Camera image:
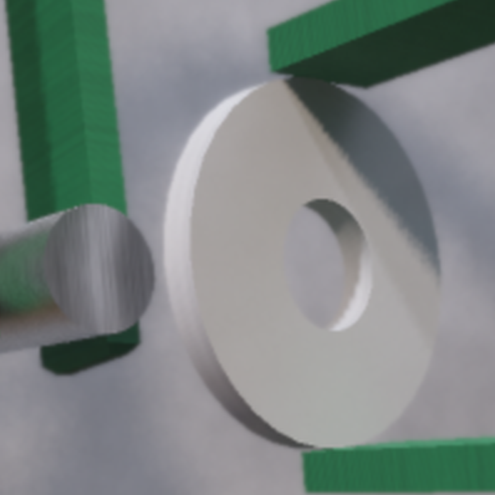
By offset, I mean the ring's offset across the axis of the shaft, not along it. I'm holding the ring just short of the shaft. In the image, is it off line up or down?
down
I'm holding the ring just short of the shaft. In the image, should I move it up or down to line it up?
up
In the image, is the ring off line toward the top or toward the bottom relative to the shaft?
Toward the bottom
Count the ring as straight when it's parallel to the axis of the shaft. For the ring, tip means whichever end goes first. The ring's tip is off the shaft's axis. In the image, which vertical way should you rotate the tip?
Down
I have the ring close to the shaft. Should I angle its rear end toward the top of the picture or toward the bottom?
Top
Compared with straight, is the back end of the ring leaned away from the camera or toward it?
Away from the camera
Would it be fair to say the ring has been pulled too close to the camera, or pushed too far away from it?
pushed
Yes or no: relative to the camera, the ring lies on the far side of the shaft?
Yes
